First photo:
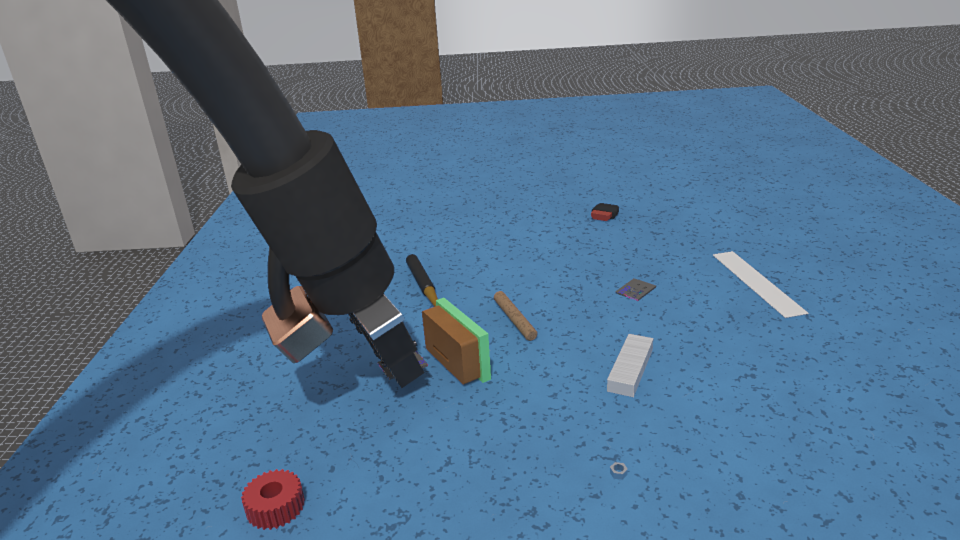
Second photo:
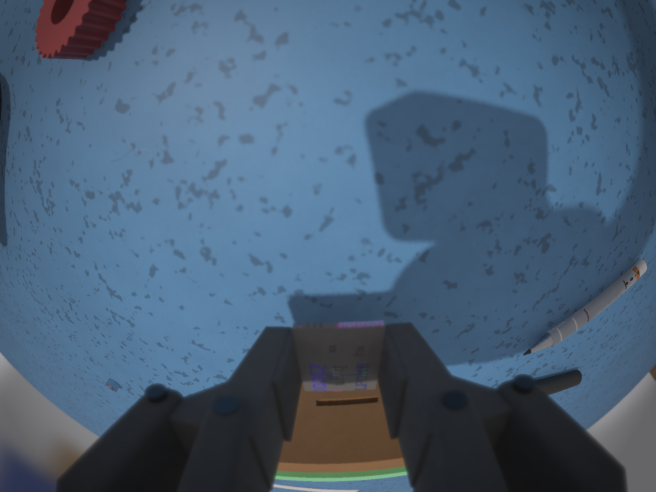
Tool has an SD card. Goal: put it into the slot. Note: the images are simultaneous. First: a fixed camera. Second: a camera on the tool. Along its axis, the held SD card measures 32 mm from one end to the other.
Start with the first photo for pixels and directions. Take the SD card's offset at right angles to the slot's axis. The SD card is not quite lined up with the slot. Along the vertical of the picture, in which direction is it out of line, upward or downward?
Upward

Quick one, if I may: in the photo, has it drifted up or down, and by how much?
Up, 2.2 mm

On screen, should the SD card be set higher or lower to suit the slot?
lower

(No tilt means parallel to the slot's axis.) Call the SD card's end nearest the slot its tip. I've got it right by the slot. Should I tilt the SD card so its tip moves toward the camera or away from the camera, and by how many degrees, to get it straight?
Tip away from the camera, 3°

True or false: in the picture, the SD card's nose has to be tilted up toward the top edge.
True

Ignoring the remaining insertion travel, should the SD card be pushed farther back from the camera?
Yes.
